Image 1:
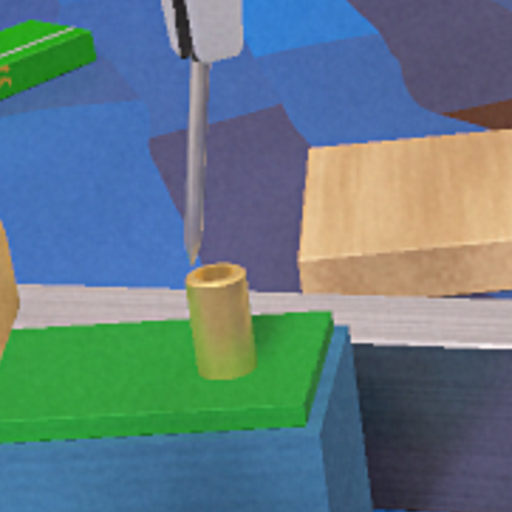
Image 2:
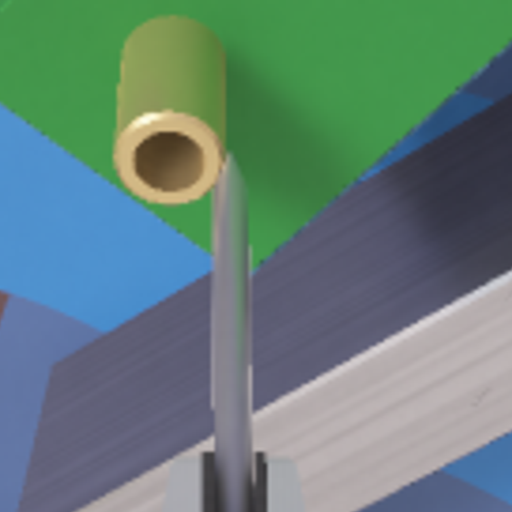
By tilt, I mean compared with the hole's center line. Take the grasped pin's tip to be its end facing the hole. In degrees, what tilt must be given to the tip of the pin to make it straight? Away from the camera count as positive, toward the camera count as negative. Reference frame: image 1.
+6°
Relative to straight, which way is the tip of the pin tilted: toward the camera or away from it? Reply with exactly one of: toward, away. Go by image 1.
toward
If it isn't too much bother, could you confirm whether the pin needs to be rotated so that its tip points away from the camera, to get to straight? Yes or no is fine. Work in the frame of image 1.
Yes
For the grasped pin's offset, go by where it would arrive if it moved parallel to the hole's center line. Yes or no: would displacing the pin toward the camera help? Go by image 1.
Yes
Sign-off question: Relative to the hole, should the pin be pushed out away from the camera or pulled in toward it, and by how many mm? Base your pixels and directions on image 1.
In toward the camera, 3.8 mm
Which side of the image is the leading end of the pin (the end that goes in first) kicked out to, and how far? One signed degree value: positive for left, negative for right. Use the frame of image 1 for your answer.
10°
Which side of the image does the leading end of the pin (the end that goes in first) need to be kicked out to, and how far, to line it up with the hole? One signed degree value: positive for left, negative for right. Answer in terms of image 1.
-10°
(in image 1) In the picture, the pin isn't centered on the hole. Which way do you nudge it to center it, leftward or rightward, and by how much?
Rightward, 3.0 mm
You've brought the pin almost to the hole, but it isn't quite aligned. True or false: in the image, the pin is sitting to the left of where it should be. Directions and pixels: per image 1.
True
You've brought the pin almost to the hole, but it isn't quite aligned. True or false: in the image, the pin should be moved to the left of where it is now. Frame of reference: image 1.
False
